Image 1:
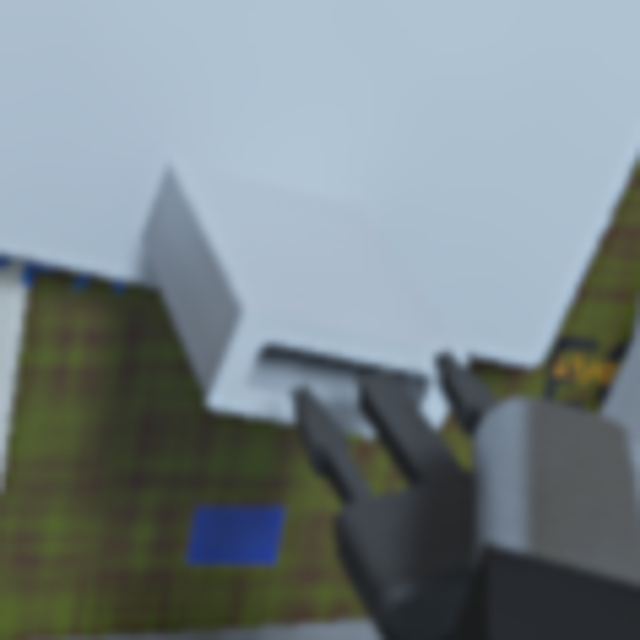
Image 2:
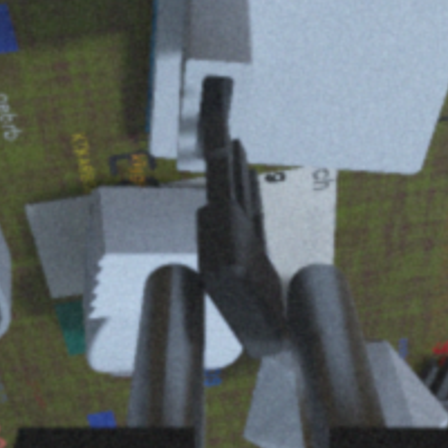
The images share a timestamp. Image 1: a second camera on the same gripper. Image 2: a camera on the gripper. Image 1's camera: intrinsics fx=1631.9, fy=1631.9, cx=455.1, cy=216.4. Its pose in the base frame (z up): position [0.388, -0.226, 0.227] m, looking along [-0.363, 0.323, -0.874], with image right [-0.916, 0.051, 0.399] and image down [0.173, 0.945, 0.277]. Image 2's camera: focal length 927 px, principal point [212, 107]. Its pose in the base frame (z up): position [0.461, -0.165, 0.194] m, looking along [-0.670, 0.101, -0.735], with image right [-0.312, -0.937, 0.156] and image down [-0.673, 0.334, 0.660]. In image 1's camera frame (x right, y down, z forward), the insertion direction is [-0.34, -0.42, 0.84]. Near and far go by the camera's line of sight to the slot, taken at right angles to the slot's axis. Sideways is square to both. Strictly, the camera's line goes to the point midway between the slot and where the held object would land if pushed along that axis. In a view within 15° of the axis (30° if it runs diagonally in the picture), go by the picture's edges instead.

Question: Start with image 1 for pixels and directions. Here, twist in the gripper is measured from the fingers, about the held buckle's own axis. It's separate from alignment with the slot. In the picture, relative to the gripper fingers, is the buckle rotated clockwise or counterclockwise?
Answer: It's rotated counterclockwise.
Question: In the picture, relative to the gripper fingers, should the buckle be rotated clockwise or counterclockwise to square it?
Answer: It should be rotated clockwise.
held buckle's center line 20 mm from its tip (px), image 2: [237, 223]
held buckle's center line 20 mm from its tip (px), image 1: [435, 477]
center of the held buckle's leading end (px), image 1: [373, 386]
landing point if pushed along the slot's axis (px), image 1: [355, 356]
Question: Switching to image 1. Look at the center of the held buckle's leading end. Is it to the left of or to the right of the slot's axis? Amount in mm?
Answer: 2.9 mm right
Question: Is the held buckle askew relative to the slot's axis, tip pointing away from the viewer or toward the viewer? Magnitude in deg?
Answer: 2° away
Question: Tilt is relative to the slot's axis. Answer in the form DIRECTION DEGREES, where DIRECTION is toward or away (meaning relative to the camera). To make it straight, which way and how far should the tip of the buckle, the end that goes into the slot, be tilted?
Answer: toward 2
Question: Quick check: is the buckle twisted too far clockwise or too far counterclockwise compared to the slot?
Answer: counterclockwise
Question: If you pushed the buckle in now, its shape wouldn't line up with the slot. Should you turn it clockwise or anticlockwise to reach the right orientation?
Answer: Turn it clockwise.
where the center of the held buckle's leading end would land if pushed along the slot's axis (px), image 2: [230, 122]
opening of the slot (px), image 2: [213, 119]
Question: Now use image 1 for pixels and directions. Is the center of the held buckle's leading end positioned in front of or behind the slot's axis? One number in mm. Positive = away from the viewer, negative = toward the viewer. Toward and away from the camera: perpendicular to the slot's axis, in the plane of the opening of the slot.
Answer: -2.1
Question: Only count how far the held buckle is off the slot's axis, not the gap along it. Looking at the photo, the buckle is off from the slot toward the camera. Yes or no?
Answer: Yes
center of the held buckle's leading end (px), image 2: [231, 146]
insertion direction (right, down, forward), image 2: [0.00, -0.66, 0.75]
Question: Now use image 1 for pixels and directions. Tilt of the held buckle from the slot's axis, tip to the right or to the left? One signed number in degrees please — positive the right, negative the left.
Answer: -2
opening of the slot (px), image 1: [341, 381]
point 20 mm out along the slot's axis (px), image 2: [213, 191]
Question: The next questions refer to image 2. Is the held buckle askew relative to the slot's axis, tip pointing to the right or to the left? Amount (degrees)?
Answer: 3° left
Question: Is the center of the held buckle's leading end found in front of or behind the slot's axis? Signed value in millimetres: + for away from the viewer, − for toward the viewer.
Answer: 0.8
